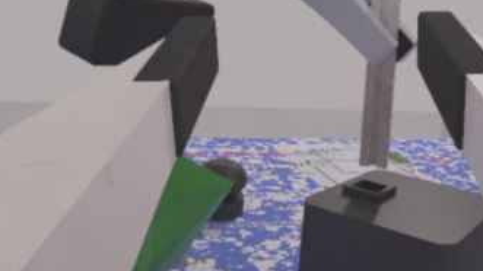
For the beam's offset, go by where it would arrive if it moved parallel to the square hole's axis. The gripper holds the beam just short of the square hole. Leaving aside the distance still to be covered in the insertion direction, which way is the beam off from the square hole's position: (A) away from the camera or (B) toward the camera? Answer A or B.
A
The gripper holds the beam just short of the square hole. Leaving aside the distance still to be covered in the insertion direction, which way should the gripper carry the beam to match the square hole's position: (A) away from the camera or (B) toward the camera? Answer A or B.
B
